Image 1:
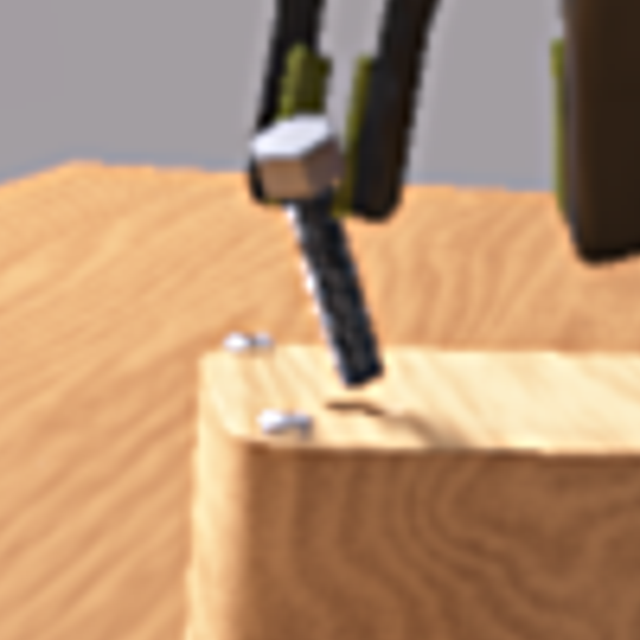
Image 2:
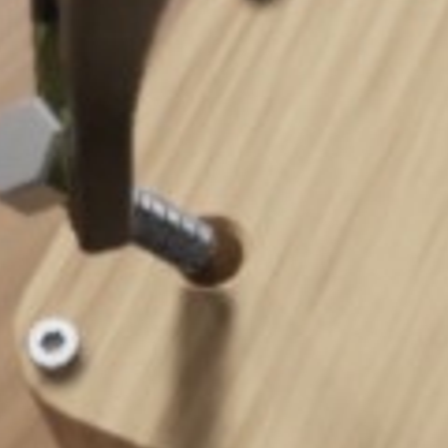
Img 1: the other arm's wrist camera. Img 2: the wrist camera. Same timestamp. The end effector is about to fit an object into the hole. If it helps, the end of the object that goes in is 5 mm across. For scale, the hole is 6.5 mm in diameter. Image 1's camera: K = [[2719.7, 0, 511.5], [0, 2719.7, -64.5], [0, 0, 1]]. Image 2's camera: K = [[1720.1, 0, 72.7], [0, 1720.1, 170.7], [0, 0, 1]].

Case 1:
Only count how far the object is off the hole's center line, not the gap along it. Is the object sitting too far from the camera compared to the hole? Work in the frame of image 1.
No
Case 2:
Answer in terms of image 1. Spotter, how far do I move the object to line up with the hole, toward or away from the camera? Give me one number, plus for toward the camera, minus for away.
-1.4 mm
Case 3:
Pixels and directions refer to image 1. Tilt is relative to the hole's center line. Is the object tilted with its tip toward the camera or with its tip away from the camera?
It's tilted 20° with its tip away from the camera.
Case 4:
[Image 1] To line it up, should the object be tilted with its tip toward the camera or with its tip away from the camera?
Tilt it 20° with its tip toward the camera.
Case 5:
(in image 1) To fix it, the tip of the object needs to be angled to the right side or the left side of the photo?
It needs to be angled to the left side.
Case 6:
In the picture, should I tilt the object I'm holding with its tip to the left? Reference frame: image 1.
Yes
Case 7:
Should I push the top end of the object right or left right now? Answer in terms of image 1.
Right
